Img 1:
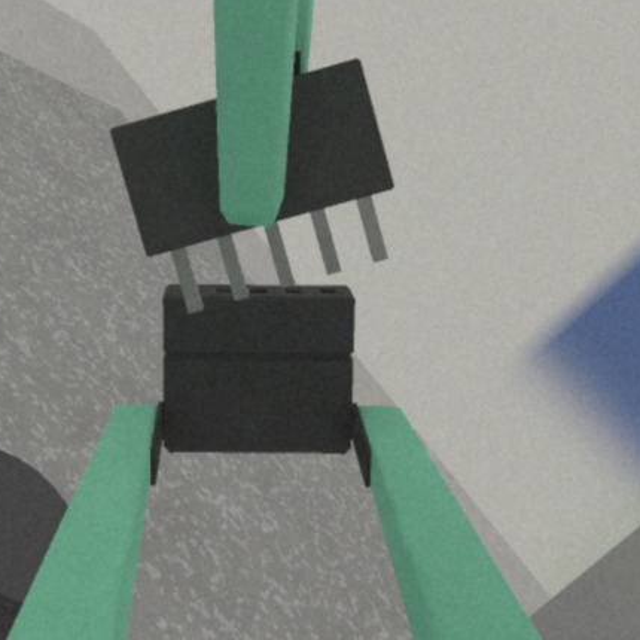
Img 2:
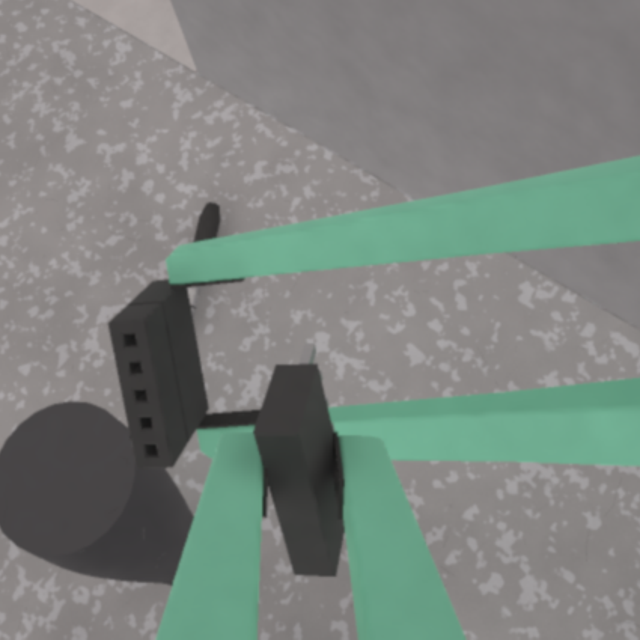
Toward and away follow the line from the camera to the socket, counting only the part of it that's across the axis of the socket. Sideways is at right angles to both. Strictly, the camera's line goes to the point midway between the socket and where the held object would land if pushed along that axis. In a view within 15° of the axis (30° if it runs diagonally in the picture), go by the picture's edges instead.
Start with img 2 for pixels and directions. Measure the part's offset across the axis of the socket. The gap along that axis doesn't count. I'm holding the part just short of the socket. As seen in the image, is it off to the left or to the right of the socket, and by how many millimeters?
To the right, 25.7 mm

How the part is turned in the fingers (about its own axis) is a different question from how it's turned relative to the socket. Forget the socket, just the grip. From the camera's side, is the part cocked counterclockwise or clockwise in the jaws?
counterclockwise

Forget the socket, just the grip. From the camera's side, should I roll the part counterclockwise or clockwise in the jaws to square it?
clockwise

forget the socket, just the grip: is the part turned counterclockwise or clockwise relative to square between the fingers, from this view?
counterclockwise

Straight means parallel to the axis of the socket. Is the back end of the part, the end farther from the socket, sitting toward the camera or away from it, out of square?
Away from it

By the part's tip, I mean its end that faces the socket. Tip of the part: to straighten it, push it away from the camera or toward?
Away

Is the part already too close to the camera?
Yes

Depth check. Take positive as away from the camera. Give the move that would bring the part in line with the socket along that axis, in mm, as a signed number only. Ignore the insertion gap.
+22.3
